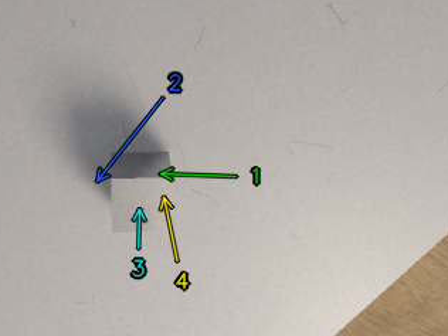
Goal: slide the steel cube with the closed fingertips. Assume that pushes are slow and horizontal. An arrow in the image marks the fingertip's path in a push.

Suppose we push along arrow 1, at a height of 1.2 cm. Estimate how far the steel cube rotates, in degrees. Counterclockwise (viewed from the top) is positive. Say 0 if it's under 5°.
23
